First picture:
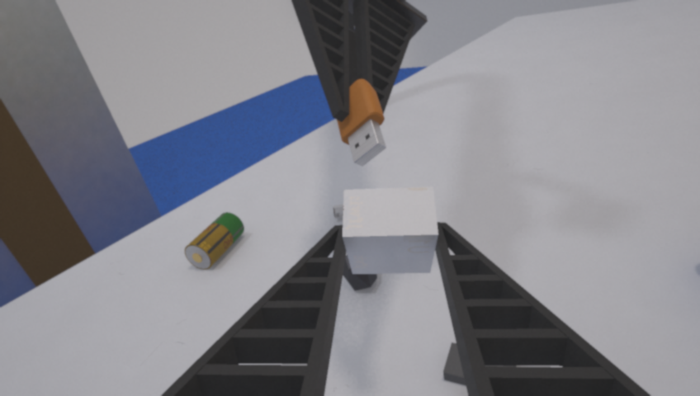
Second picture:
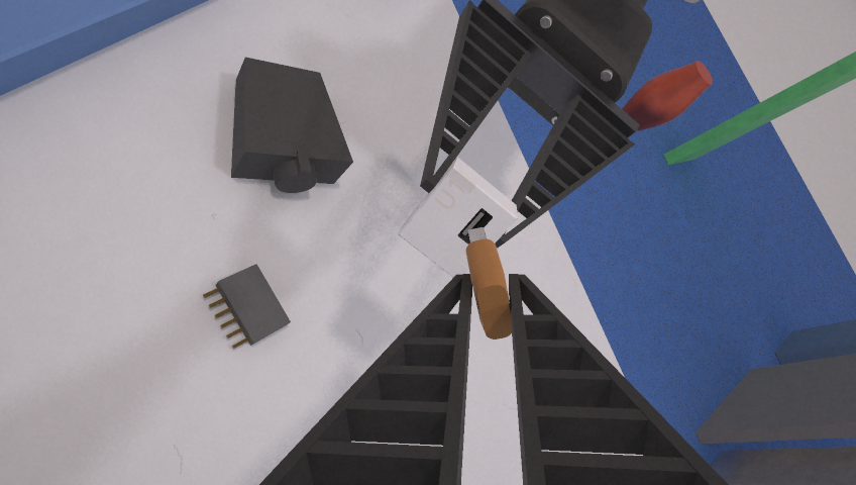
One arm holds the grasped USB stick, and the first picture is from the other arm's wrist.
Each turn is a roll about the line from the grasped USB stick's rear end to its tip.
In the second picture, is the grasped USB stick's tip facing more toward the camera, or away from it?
away

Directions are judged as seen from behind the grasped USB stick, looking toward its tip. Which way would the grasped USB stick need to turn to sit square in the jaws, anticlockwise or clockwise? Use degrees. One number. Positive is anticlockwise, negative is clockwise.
-9

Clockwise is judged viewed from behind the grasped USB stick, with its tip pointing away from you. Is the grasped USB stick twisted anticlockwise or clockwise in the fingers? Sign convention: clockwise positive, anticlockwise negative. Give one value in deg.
-9

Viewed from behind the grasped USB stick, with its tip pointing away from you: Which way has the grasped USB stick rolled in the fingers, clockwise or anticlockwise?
anticlockwise

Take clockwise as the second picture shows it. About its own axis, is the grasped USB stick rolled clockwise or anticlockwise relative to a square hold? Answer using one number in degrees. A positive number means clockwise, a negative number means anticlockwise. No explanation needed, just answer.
-9
